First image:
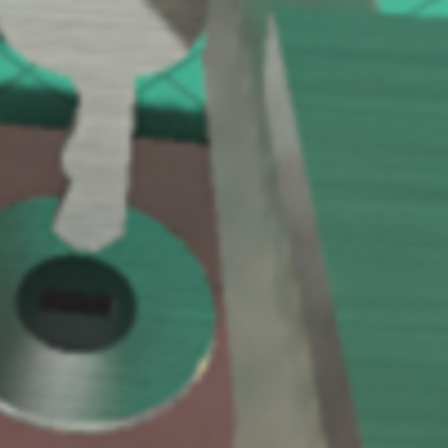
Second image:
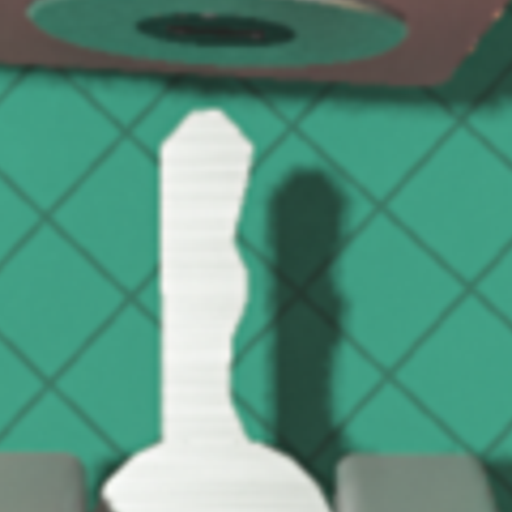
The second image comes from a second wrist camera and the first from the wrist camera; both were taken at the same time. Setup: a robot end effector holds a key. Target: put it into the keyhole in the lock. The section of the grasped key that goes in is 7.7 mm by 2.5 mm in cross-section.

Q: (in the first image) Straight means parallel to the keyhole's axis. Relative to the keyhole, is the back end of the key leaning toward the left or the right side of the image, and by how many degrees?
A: Toward the left side, 4.1 degrees
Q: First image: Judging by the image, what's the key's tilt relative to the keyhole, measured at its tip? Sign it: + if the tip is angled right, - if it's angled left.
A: 4.1°
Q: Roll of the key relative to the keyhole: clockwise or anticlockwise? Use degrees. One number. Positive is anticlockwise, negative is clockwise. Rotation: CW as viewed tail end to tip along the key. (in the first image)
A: 0.0
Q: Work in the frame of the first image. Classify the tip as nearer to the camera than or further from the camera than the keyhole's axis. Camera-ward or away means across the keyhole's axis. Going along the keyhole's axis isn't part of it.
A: further
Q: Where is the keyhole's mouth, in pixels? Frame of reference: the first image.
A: (76, 303)
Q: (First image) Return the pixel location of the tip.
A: (87, 240)
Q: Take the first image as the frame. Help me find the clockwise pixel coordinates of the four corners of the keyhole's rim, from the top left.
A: (40, 288), (113, 295), (113, 317), (39, 310)
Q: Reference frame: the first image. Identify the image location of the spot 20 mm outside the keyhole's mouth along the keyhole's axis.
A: (96, 184)
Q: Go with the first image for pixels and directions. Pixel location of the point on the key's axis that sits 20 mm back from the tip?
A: (94, 116)
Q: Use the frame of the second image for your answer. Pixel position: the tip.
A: (207, 114)
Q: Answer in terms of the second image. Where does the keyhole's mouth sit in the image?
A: (215, 31)
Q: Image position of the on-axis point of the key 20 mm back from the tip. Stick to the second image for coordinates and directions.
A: (209, 348)
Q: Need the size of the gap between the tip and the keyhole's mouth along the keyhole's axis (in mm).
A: 7 mm
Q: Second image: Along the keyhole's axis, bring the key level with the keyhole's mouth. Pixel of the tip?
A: (211, 39)
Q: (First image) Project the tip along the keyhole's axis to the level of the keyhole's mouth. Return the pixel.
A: (81, 278)
